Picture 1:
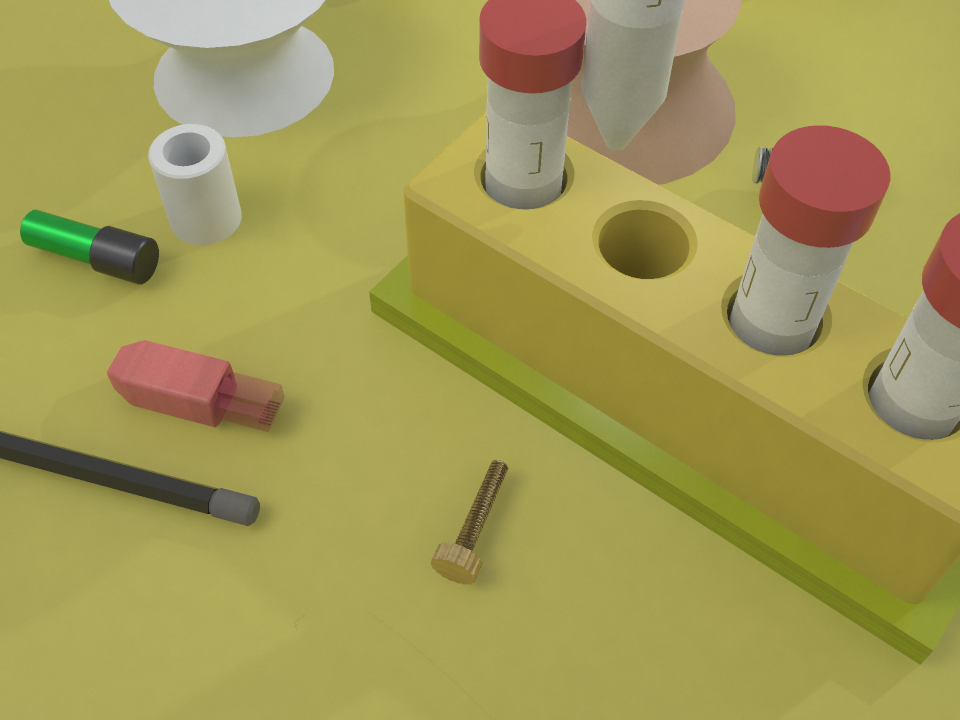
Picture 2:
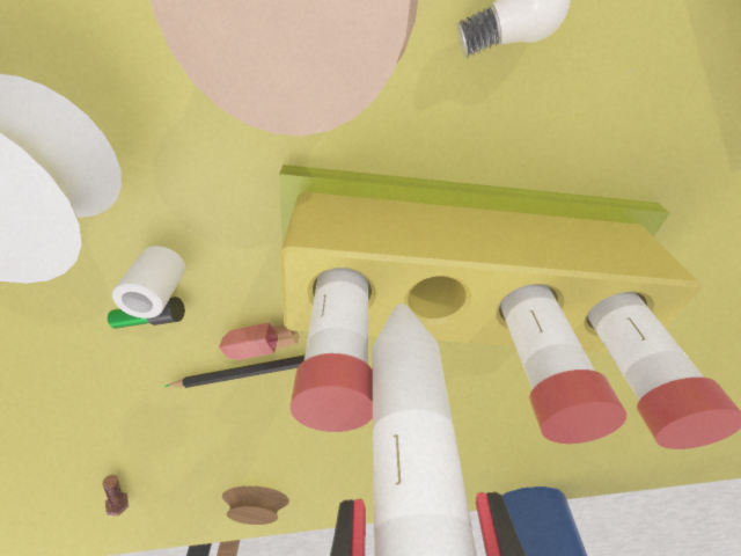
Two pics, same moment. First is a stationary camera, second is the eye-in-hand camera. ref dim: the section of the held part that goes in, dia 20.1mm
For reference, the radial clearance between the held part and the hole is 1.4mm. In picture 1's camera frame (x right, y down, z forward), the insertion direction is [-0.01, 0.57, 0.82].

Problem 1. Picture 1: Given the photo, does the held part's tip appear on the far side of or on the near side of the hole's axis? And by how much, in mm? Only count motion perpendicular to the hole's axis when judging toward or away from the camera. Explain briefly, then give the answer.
Picture 1: tip at [615, 143], hole at [644, 239]
Picture 2: tip at [401, 309], hole at [437, 301]
Let g be the gap along the axis, d the offset away from picture 1's camera, and s the offset to the right in picture 1
s ≈ -10.9 mm
In picture 1 it looks 21.7 mm out along the axis: 0.66 g + 0.75 d + 0.02 s = 21.7
In picture 2 it looks 0.3 mm out along the axis: 0.7 g - 0.71 d - 0.07 s = 0.3
Solving: g = 15.3 mm, d = 15.7 mm
Final answer: Far side, 15.7 mm
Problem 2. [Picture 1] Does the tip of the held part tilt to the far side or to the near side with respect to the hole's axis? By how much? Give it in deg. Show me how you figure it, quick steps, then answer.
If it were straight, the held part would be seen about 46° from end-on
It's seen about 46° from end-on
Its back end leans 46 - 46 = 0°
Final answer: 0°
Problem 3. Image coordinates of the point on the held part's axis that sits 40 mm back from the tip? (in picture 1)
[635, 10]
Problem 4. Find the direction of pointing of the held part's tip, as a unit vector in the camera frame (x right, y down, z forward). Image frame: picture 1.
[-0.01, 0.57, 0.82]
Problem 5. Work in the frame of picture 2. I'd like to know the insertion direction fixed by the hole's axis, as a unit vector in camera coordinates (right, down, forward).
[0.00, -0.64, 0.77]
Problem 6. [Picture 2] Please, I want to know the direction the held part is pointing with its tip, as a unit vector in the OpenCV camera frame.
[0.00, -0.64, 0.77]
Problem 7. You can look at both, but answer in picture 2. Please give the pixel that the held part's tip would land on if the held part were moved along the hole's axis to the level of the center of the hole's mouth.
[398, 279]
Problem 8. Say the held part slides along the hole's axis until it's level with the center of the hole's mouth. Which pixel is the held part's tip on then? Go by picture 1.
[609, 186]
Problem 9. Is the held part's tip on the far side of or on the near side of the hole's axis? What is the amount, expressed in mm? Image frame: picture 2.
Near side, 13.9 mm
